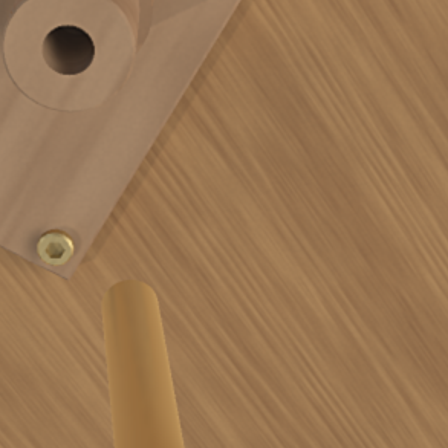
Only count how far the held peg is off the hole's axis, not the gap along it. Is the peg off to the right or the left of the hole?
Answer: It's off to the right.
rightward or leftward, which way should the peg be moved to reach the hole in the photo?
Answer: leftward
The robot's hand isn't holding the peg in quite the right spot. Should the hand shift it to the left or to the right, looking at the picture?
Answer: It should shift it to the left.
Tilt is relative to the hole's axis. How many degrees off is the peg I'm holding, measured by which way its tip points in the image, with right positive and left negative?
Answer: -6°
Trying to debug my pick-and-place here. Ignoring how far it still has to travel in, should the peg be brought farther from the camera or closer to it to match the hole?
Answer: Closer
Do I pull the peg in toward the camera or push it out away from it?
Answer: Pull it in toward the camera, 13 mm.
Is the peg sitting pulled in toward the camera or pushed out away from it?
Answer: Pushed out away from the camera, 13 mm.
